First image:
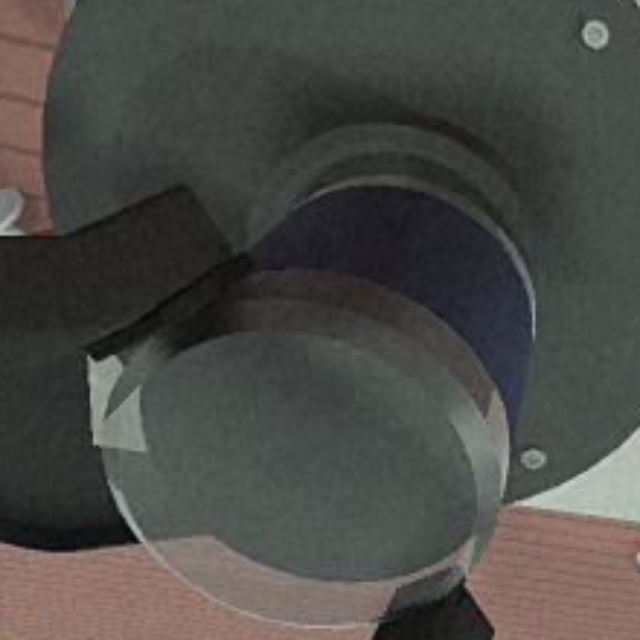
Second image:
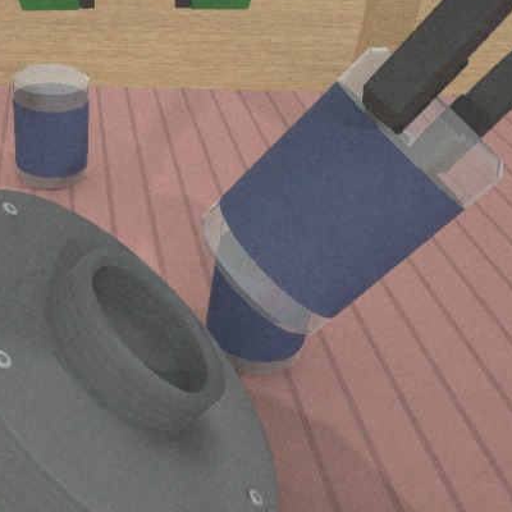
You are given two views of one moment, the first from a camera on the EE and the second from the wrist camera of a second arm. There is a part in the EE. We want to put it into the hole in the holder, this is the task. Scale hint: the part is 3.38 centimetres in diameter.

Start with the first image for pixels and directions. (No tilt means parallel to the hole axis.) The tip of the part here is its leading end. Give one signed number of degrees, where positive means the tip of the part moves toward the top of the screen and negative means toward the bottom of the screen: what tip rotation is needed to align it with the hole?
-3
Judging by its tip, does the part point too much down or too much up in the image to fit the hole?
up
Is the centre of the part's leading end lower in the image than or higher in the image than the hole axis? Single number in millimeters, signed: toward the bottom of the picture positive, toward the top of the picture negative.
-2.8
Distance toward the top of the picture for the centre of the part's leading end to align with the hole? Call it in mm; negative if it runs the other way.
-2.8
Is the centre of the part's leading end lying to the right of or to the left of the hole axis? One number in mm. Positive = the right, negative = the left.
6.2
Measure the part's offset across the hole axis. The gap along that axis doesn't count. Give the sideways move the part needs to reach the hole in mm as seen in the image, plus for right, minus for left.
-6.2 mm
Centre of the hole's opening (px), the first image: [399, 275]
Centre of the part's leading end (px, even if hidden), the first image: [405, 302]
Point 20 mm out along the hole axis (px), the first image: [369, 314]
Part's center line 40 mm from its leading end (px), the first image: [328, 444]
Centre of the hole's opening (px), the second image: [156, 322]
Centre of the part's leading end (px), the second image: [254, 277]
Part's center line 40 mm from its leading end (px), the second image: [405, 139]
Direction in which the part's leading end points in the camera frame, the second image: [-0.64, 0.65, 0.42]
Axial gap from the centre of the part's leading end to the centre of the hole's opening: 24.7 mm
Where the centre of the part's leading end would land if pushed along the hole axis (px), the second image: [173, 346]
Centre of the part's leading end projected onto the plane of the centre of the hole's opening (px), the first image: [437, 256]
